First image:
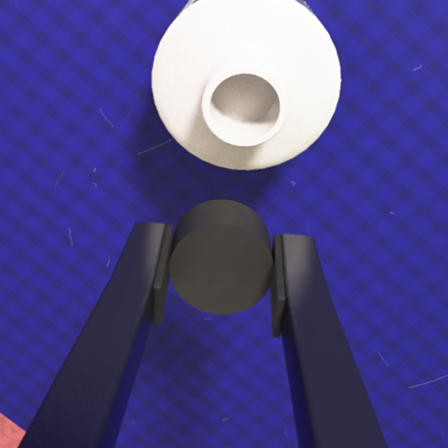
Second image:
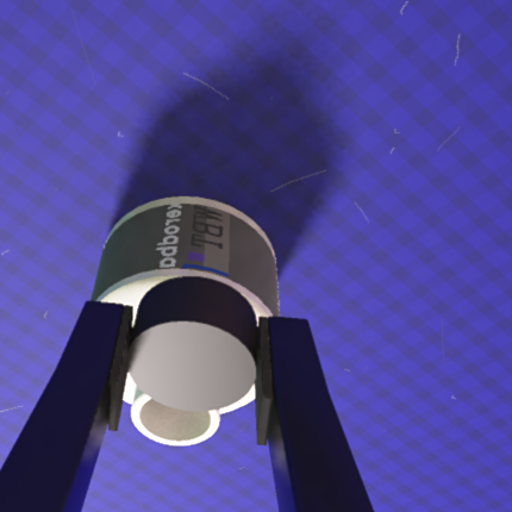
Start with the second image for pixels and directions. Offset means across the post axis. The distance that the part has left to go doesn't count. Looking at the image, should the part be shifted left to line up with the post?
Yes
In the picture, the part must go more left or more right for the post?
More left
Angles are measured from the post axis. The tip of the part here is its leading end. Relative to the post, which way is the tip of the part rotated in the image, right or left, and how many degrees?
Right, 2 degrees
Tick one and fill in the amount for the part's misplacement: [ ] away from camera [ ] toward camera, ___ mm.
Toward camera, 41.4 mm
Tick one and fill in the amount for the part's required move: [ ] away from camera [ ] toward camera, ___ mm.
Away from camera, 41.4 mm
